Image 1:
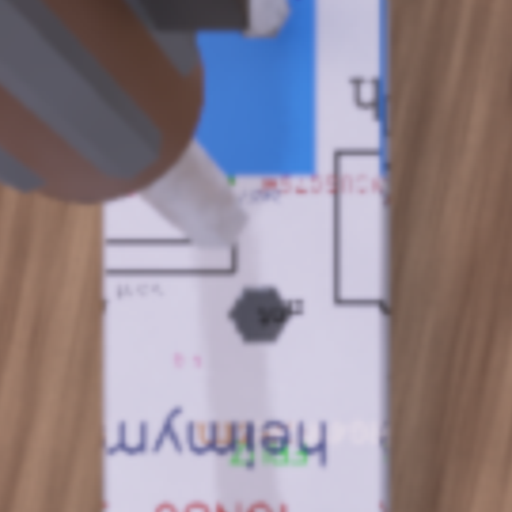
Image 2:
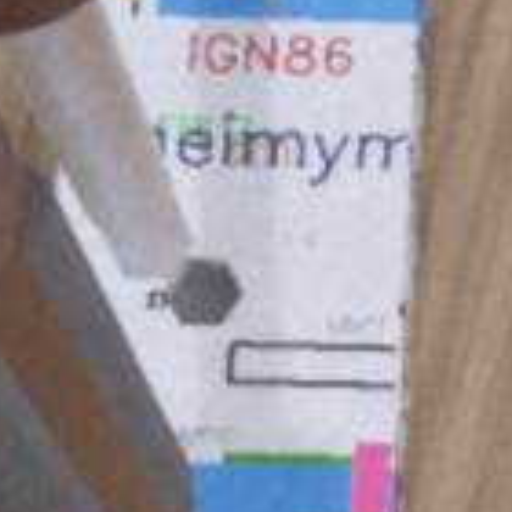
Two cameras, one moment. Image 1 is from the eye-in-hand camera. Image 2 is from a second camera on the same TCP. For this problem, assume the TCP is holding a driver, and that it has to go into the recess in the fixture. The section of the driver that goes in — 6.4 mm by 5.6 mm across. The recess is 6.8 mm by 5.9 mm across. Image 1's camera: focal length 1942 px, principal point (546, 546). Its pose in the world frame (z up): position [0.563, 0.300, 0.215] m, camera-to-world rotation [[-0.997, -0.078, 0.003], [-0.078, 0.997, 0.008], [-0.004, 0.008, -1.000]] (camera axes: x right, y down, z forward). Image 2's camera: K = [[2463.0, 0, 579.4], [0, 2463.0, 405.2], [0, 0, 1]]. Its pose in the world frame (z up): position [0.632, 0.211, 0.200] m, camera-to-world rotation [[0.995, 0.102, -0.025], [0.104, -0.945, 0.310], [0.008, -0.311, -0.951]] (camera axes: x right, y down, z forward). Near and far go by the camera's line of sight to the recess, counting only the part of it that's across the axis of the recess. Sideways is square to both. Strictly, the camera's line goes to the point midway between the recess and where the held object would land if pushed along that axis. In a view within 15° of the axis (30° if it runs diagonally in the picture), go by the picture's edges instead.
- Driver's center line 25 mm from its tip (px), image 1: (162, 163)
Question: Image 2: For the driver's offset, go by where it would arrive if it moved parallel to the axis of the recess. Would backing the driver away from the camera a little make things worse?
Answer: No
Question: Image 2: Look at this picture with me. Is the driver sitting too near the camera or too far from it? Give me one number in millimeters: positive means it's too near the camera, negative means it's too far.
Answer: +5.6 mm
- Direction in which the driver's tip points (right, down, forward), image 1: [0.00, 0.01, 1.00]
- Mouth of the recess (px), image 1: (259, 314)
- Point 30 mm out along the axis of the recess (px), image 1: (209, 278)
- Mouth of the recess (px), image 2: (203, 291)
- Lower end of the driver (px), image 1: (215, 218)
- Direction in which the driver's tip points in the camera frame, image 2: [0.00, 0.30, 0.95]
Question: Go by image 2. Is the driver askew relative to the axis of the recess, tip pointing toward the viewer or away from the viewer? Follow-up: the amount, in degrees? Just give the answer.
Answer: Away, 1°
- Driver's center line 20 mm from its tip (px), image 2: (100, 132)
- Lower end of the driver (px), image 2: (150, 245)
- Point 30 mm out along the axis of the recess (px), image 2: (145, 141)
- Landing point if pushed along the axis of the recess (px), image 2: (200, 361)
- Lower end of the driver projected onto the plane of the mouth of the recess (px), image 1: (257, 257)
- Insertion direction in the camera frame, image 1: [0.00, -0.01, 1.00]
